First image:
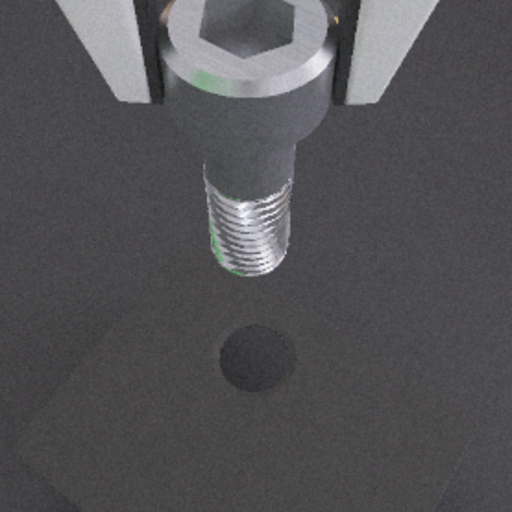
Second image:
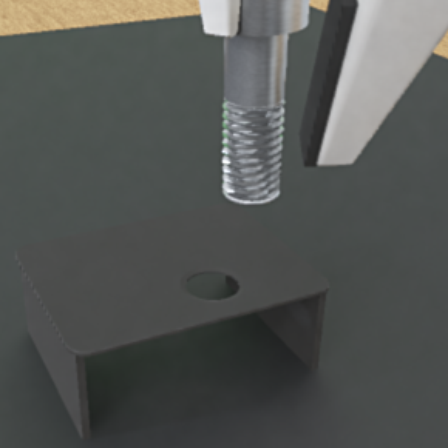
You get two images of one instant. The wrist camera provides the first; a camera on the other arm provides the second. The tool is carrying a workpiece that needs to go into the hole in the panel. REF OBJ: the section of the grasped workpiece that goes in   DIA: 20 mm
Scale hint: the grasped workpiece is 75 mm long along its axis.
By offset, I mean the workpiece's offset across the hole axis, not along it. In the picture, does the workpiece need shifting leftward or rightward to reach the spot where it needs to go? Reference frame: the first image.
It needs shifting leftward.

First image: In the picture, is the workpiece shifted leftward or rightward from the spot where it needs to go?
It's shifted rightward.

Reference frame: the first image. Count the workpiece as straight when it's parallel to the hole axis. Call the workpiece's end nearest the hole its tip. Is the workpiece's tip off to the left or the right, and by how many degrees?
The left, 2°

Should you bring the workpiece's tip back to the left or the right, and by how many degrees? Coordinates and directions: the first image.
The right, 2°

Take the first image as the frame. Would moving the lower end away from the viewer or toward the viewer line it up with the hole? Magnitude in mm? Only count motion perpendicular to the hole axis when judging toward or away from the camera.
14.1 mm toward

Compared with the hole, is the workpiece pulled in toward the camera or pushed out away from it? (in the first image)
Pushed out
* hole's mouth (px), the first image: (254,356)
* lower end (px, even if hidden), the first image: (249,244)
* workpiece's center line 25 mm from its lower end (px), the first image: (249,189)
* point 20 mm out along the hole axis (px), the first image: (251,329)
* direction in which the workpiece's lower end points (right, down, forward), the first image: [-0.01, 0.56, 0.83]
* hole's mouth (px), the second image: (212,283)
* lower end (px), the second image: (250,193)
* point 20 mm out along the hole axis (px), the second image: (213,237)
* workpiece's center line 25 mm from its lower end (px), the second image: (253,125)
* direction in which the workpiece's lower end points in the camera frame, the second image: [0.03, 0.84, 0.54]
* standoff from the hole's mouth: 41.6 mm
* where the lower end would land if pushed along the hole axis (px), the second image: (245,294)
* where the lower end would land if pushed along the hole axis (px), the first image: (255,312)
